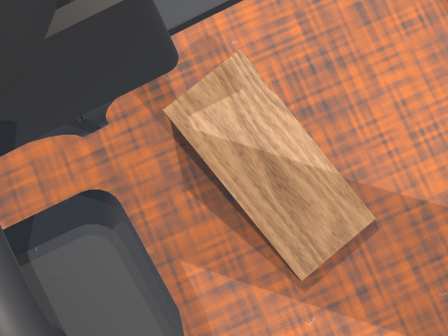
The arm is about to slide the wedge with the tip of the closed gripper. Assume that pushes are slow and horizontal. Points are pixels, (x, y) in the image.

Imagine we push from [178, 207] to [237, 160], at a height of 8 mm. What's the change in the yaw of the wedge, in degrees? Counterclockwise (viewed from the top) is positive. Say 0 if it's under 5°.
0
